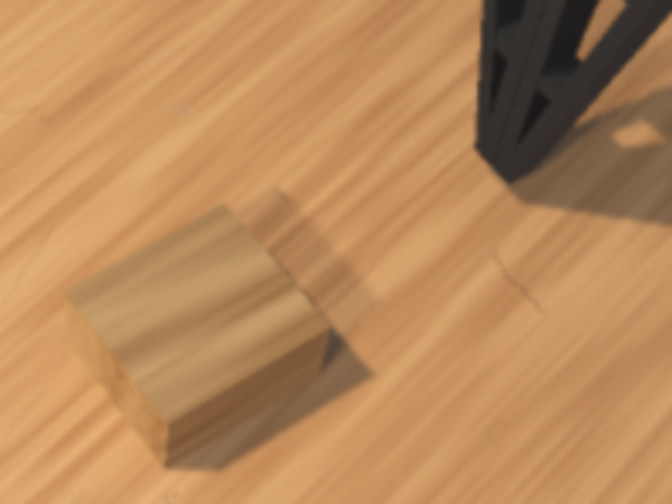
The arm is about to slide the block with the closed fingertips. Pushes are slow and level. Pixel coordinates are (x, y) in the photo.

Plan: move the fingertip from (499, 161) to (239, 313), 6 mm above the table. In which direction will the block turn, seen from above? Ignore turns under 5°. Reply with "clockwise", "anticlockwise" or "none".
none

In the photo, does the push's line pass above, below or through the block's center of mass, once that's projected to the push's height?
Through it

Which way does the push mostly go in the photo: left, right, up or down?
left
